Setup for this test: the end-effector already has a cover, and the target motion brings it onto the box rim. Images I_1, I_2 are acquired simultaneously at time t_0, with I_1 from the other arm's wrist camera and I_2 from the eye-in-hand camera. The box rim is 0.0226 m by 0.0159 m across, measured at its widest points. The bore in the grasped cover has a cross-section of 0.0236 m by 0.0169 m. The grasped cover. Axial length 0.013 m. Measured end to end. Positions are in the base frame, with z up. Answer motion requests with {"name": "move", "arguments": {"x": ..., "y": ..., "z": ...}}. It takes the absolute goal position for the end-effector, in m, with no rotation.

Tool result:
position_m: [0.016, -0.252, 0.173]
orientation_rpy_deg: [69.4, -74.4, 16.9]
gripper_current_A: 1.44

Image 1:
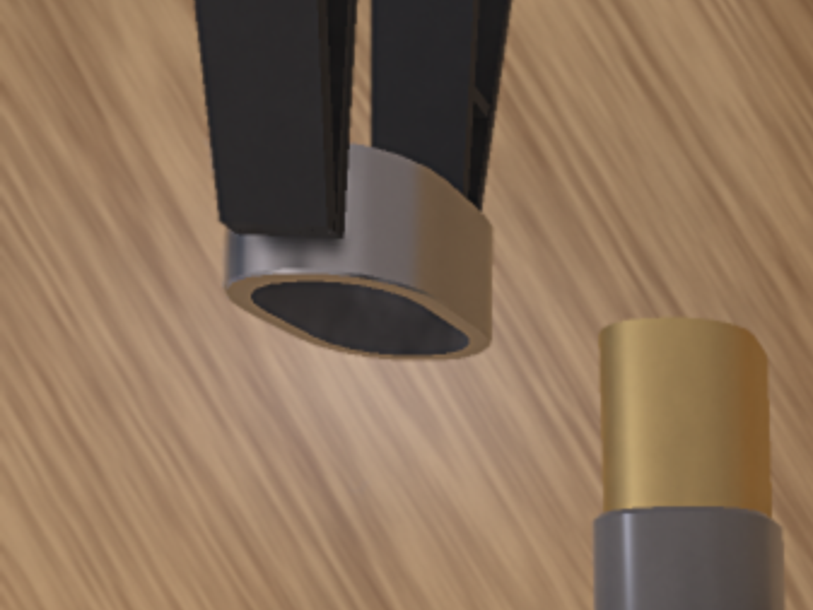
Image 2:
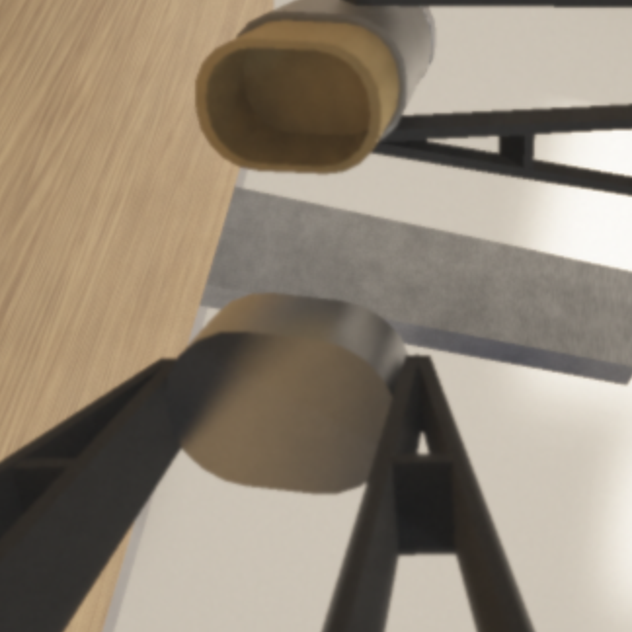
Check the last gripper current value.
1.44 A

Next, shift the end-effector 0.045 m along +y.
{"name": "move", "arguments": {"x": 0.016, "y": -0.207, "z": 0.173}}
